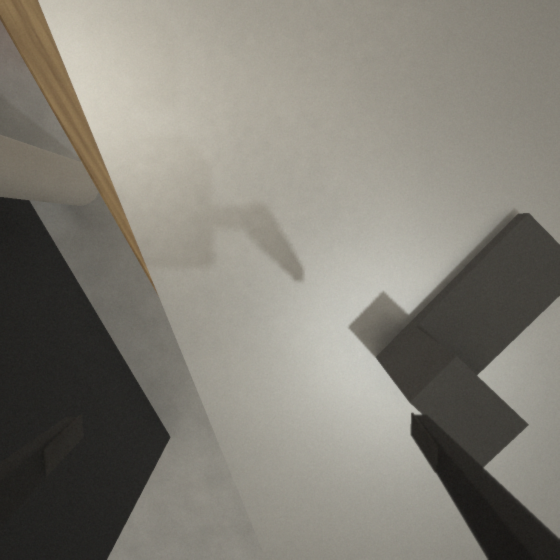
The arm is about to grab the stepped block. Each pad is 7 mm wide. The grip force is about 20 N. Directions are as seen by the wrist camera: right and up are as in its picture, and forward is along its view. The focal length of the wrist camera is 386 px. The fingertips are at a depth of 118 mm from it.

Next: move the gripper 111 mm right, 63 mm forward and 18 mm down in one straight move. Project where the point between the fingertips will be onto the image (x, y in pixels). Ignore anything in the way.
(495, 412)

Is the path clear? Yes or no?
Yes
